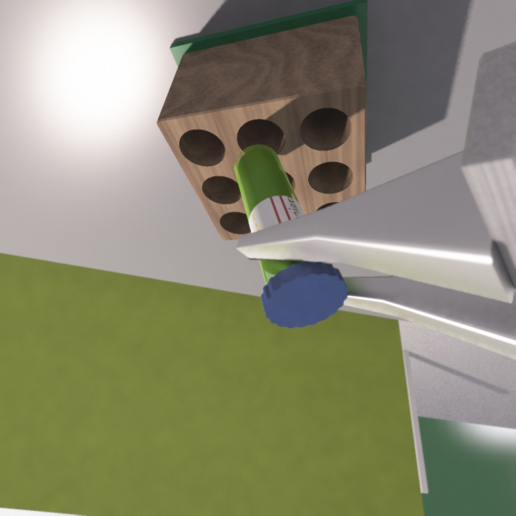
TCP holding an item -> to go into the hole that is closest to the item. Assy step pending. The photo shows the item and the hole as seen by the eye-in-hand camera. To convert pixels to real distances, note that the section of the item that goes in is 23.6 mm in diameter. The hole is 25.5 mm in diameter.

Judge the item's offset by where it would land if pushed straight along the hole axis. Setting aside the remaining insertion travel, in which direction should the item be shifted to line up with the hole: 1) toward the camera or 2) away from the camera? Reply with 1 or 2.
1
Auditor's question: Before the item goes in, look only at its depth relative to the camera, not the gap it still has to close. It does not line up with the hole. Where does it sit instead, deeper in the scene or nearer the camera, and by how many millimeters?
Deeper in the scene, 7 mm
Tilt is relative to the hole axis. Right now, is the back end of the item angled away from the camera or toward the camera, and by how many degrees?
Toward the camera, 14 degrees
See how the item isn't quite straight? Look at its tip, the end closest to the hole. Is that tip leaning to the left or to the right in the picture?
Left
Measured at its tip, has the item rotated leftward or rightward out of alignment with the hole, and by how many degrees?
Leftward, 15°
